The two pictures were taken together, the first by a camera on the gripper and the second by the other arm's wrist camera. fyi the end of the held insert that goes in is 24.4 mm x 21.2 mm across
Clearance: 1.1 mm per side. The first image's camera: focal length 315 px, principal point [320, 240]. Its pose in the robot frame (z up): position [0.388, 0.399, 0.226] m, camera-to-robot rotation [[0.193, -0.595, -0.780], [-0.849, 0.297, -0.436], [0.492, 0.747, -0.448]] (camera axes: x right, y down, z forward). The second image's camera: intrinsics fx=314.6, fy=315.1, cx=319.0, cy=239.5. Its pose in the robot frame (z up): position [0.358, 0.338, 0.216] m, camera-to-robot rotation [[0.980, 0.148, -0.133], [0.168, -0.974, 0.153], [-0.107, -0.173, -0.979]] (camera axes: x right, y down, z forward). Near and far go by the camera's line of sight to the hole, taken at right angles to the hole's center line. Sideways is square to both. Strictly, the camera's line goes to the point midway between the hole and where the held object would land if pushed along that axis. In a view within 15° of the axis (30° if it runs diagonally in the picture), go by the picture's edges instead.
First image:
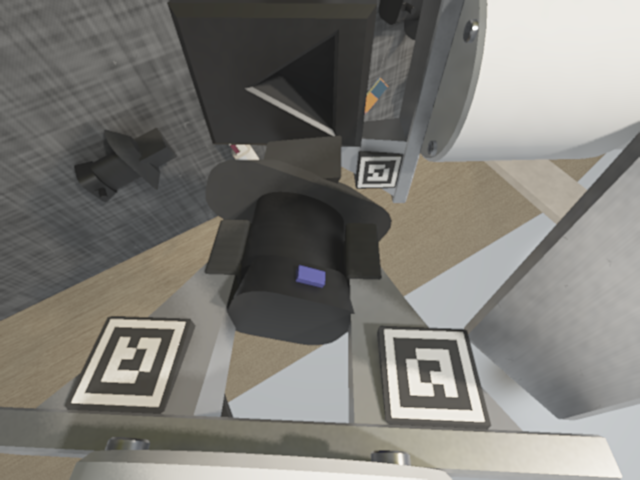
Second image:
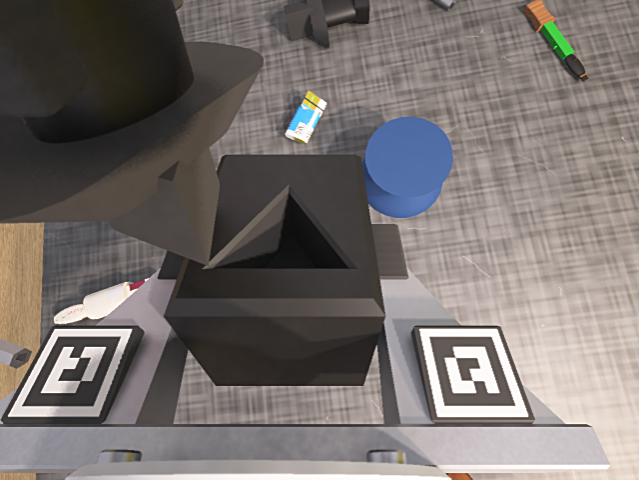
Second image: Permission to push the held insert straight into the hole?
No. Roll the held insert 23 degrees counterclockwise, as seen from its tail end. Move the held insert 19.9 mm right and 8.1 mm to the near side. Then guide it straight in.
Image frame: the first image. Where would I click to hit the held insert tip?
[307, 155]
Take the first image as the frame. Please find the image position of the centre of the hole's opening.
[306, 89]
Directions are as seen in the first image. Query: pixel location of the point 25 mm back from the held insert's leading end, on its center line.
[302, 208]
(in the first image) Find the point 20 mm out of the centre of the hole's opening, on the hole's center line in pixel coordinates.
[300, 128]
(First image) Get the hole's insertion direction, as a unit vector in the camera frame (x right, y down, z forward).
[0.04, -0.79, 0.61]
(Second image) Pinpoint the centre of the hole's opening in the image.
[283, 235]
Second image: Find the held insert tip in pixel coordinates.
[182, 226]
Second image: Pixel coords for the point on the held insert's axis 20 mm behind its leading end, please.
[144, 142]
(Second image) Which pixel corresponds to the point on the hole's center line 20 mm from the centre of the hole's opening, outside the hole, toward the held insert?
[273, 158]
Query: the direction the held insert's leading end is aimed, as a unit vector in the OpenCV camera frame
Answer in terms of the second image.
[0.00, 0.67, 0.74]
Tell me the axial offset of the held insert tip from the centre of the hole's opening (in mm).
2.9 mm
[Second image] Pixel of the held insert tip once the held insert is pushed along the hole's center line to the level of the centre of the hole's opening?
[186, 235]
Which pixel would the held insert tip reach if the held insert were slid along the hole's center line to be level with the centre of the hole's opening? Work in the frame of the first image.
[308, 150]
